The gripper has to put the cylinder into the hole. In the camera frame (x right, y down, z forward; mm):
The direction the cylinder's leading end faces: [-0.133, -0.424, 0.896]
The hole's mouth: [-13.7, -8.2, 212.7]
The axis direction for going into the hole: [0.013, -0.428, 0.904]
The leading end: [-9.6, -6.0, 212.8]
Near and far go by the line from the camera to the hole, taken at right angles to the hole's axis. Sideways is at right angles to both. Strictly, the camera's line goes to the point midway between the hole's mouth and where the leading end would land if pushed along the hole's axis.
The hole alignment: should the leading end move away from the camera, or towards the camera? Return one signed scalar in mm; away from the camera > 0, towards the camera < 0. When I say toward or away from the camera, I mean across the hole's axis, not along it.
-1
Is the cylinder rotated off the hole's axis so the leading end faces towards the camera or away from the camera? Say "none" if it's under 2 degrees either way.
none
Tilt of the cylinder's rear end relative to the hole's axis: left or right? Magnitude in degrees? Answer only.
8 degrees right
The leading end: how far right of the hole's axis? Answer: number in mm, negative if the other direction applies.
4
